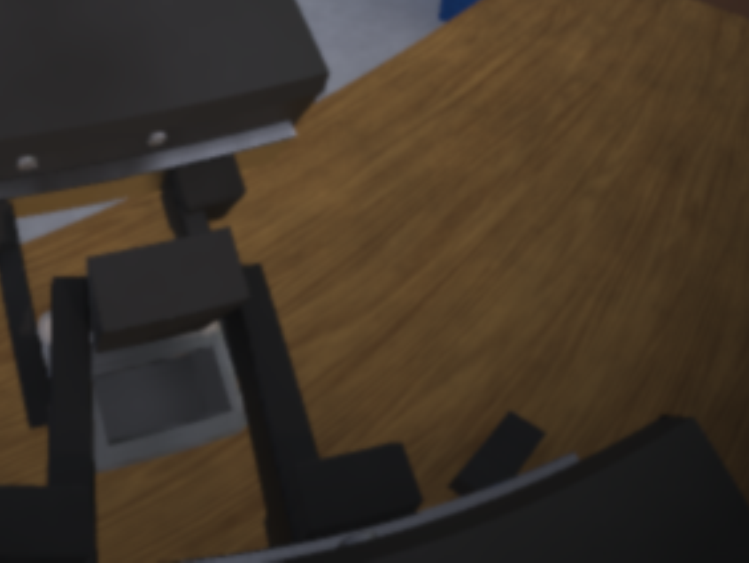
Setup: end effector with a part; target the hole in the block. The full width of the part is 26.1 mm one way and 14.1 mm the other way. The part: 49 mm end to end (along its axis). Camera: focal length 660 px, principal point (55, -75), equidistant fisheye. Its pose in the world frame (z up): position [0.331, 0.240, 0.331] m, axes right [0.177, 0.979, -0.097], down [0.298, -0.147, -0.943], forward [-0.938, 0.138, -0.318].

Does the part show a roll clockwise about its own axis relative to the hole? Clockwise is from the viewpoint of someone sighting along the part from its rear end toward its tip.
Yes
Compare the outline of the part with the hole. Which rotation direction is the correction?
Counterclockwise
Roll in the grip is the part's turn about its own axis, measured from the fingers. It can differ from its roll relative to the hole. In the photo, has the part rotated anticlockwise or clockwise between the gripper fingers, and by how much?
It has rotated 9° anticlockwise between the fingers.
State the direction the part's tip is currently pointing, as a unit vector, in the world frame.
[-0.50, 0.04, -0.87]
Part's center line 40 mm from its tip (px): (162, 288)
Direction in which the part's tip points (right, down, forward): [0.03, 0.66, 0.75]
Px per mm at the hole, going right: 4.2
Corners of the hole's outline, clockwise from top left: (90, 375), (212, 344), (232, 411), (108, 446)
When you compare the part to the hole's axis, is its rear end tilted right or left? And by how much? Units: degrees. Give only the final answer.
Left, 4°
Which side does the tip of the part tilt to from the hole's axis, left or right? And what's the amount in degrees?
Right, 4°
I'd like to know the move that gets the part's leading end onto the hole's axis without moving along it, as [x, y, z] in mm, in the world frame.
[17.9, -0.3, -10.4]
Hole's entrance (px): (162, 395)
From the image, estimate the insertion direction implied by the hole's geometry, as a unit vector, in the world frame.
[-0.50, -0.03, -0.87]
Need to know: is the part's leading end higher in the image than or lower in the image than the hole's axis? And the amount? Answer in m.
Higher, 0.0204 m
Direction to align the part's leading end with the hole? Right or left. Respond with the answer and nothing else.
Right
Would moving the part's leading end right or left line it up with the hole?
Right
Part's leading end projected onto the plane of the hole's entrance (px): (142, 316)
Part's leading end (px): (143, 315)
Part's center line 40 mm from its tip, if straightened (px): (177, 284)
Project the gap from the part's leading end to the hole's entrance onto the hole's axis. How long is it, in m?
Hard to tell when looking along the axis: roughly 0.0000 to 0.0130 m. A side view would settle it.
